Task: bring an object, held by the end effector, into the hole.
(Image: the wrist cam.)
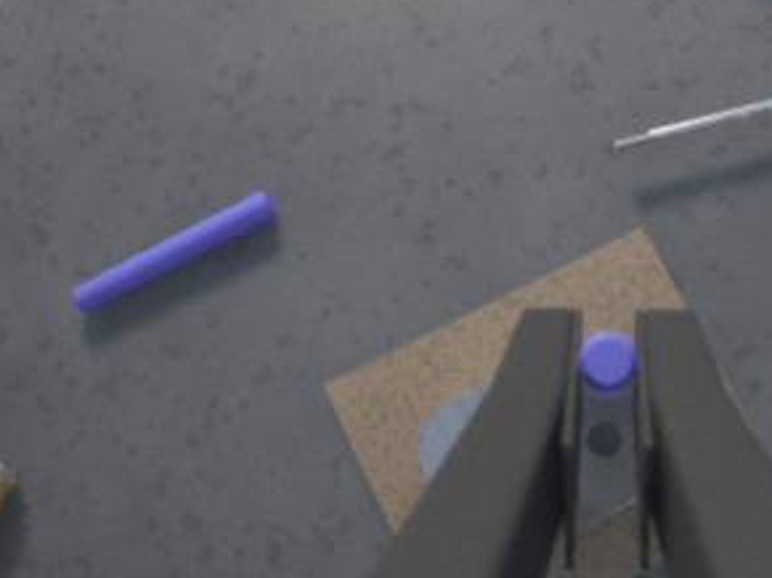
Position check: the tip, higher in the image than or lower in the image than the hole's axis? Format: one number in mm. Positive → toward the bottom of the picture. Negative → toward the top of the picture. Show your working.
Tip at [607, 379], hole at [604, 440]
Gap along the axis ≈ 15.6 mm
Pushed straight in, it lands at [607, 382]
Its miss has a component of 58.5 px toward the top of the picture
Scale that way ≈ 4.25 px/mm
Offset = 58.5 / 4.25 = 13.8 mm
Final answer: -13.8

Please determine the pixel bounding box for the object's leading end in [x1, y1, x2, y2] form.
[593, 365, 622, 394]

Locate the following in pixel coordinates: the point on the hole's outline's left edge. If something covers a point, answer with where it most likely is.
[585, 440]

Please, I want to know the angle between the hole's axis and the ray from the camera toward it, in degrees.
2

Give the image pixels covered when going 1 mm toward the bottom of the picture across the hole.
4.2

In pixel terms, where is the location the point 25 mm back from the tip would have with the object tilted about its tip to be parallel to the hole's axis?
[607, 375]
